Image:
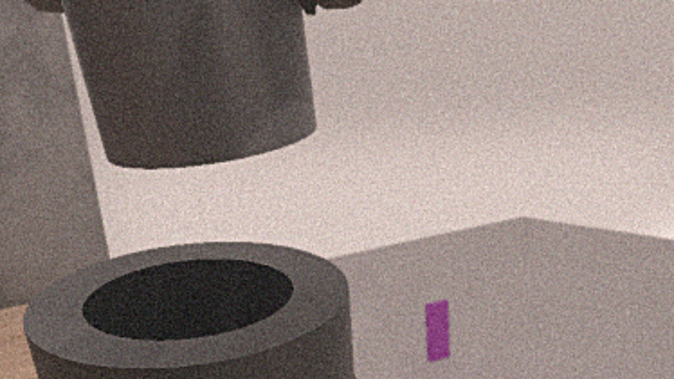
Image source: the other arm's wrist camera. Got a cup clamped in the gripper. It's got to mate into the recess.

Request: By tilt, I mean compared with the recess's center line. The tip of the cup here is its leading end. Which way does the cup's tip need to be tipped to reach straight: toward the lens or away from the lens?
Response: Away from the lens, by 2°.
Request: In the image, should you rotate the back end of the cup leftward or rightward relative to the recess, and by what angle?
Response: Rightward, 4°
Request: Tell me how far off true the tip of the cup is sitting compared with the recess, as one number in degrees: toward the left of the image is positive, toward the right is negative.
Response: -4°
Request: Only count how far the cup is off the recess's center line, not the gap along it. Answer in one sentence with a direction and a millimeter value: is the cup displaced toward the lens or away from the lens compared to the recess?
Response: It is displaced 2.5 mm toward the lens.
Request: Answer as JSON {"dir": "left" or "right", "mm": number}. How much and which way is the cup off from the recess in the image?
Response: {"dir": "right", "mm": 5.4}
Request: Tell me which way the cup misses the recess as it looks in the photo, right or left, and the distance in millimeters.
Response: Right, 5.4 millimeters
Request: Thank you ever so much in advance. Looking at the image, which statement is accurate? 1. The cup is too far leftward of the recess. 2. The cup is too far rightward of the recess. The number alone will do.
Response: 2
